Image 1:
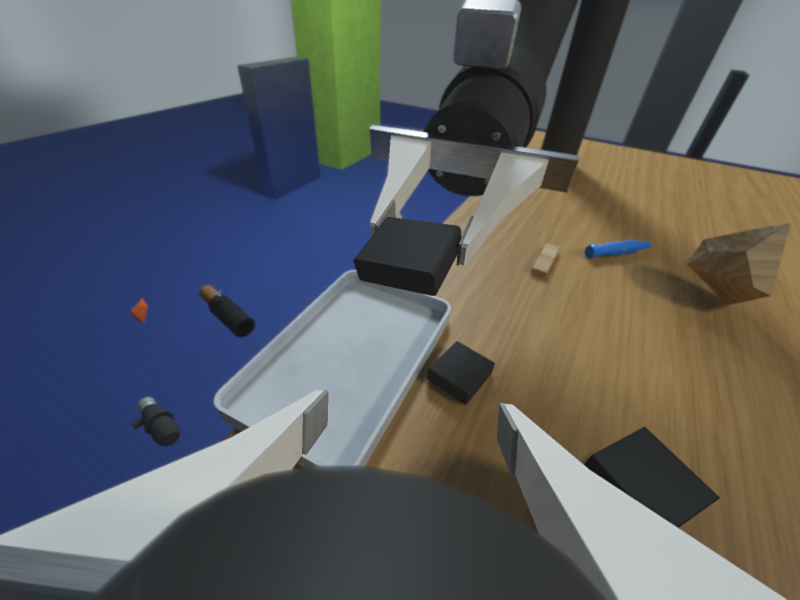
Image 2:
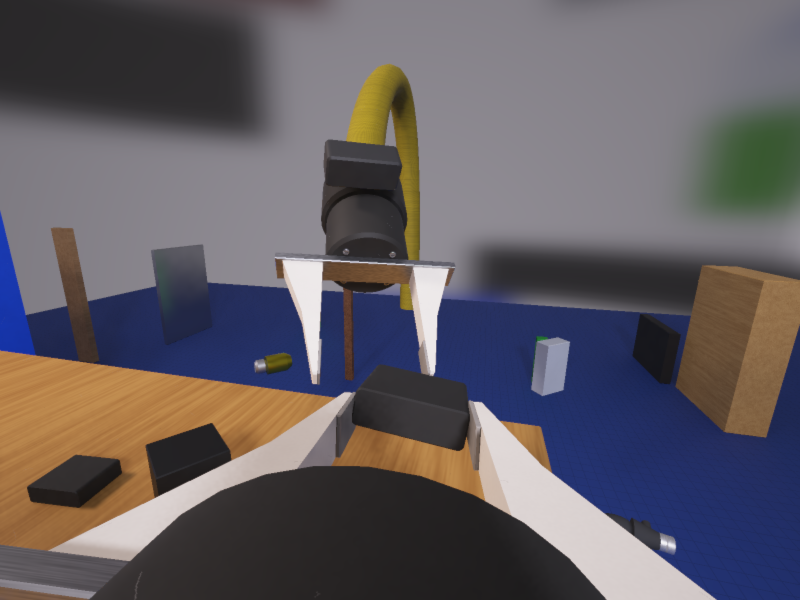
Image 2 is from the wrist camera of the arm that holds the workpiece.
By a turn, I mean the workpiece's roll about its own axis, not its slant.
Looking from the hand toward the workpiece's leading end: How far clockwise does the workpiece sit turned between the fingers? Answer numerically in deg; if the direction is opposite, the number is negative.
8

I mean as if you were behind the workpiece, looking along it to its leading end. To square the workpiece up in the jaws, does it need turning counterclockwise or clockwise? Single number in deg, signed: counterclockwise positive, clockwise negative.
8

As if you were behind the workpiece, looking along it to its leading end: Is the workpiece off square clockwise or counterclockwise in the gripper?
clockwise

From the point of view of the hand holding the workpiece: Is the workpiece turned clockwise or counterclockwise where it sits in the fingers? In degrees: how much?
clockwise, 8°
